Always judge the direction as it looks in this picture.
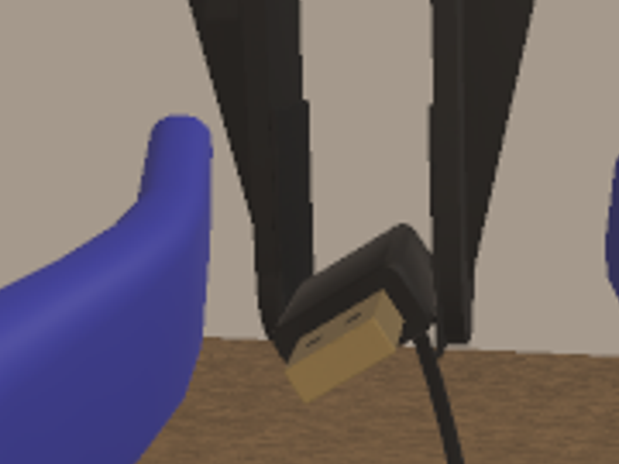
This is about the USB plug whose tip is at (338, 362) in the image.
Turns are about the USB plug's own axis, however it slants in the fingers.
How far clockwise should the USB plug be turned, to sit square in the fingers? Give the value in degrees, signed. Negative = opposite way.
31.1
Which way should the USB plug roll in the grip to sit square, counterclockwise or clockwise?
clockwise
